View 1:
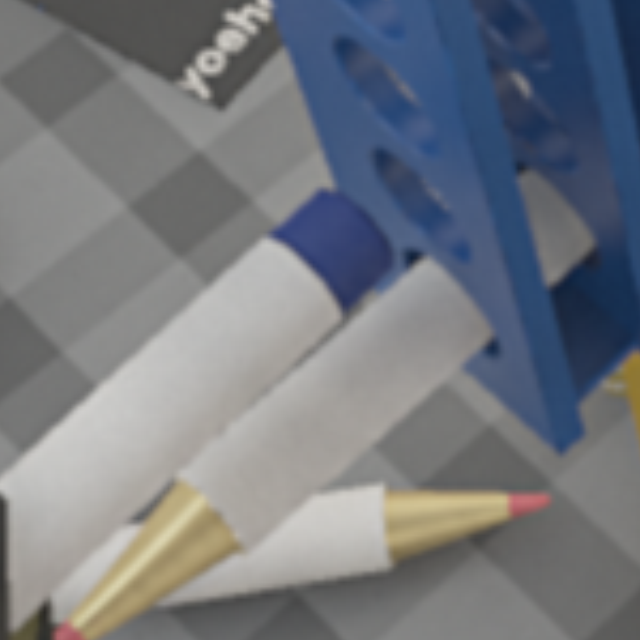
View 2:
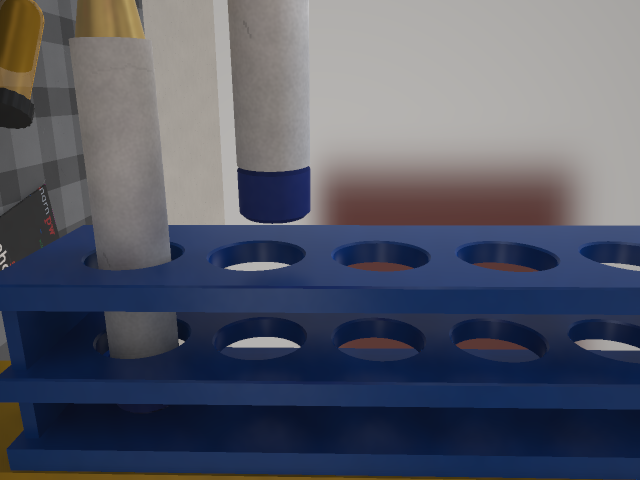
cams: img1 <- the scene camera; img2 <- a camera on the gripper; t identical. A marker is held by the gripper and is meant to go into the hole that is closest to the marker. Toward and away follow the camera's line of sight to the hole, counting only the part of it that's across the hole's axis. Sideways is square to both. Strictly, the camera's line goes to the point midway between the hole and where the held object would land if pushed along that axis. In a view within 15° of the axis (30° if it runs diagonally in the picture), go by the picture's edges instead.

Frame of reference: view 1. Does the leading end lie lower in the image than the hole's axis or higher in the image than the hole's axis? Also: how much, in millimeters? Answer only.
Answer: Higher, 3.4 mm
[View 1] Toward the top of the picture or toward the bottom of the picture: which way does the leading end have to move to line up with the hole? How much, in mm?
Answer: Down, 3.4 mm
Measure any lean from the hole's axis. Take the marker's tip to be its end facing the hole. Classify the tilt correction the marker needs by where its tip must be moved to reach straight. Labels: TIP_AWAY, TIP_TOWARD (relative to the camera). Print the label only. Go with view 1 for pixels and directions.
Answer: TIP_TOWARD
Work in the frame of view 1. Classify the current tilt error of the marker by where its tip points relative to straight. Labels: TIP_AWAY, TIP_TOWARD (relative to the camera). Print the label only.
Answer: TIP_AWAY
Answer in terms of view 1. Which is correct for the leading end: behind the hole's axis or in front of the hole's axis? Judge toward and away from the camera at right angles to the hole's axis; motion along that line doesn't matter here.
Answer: In front
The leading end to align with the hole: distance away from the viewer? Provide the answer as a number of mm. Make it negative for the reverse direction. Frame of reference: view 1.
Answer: +2.8
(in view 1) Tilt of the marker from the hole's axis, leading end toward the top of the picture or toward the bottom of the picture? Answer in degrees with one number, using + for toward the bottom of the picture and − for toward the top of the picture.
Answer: -3
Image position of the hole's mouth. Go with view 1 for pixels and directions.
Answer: (420, 206)
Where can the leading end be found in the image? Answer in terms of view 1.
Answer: (360, 225)
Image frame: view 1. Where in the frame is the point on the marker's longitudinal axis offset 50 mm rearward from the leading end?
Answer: (75, 490)
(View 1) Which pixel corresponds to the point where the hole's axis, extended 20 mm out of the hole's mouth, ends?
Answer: (308, 301)
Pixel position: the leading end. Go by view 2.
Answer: (275, 214)
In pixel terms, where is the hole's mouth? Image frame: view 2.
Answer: (256, 254)
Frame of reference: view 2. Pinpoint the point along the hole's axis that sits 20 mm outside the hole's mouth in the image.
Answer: (252, 162)
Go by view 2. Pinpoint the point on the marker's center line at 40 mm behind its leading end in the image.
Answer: (268, 13)
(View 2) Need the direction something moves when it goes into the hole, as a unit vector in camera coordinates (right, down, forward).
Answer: [0.01, 0.96, 0.28]
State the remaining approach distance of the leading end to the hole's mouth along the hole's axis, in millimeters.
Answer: 8.7 mm
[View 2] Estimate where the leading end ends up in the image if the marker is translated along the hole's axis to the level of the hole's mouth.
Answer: (276, 252)
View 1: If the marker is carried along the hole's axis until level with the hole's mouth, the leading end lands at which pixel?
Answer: (408, 184)
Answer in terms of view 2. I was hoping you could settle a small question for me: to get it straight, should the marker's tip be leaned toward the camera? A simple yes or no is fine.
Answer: Yes
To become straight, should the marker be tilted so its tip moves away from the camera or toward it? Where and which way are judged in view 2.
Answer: It should be tilted so its tip moves toward the camera.
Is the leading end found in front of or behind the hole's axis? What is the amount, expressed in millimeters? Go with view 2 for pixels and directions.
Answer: Behind, 0.8 mm
